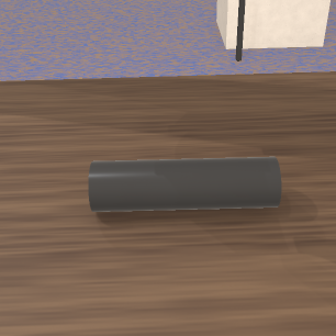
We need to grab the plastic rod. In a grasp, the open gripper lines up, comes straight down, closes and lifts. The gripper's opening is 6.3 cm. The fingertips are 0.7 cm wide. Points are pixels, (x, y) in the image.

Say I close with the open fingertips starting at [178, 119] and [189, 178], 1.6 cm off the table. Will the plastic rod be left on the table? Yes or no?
Yes
